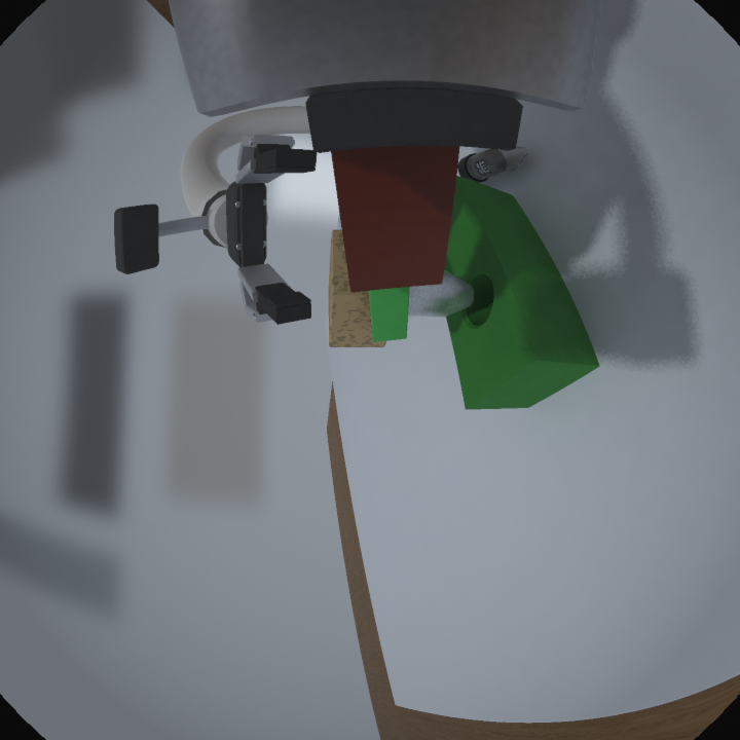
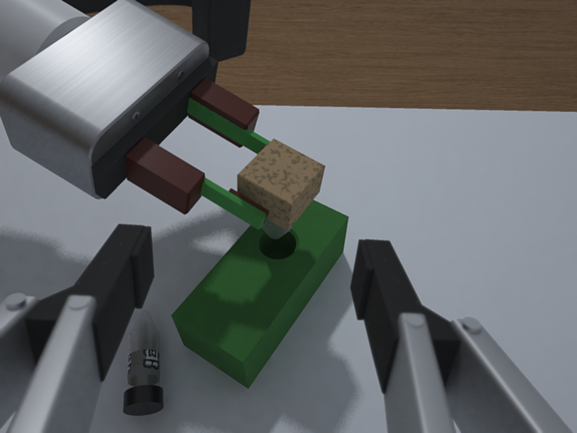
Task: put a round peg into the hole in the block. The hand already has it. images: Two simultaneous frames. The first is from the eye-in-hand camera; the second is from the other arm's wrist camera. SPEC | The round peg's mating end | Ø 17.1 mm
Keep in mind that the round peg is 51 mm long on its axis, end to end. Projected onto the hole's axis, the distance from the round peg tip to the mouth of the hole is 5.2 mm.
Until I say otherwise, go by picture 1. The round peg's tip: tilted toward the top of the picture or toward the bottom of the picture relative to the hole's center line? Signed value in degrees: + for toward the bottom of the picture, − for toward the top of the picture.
-4
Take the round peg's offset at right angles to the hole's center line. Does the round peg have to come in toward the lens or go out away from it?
out
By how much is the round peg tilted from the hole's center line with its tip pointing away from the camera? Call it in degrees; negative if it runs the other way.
-4
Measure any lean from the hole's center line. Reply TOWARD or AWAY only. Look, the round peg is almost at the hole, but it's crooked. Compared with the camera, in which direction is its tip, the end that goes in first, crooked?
TOWARD
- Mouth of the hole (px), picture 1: [476, 299]
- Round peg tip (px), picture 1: [468, 296]
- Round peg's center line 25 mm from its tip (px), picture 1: [405, 291]
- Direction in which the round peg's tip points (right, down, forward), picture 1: [0.99, -0.01, 0.16]
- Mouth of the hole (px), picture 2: [277, 242]
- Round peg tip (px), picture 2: [274, 232]
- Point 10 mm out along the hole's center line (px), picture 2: [277, 231]
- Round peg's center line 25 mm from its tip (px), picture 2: [278, 204]
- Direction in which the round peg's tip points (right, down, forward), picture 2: [-0.09, 0.58, 0.81]
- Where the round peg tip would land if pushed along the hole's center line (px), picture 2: [275, 238]
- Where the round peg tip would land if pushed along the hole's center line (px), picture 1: [480, 298]
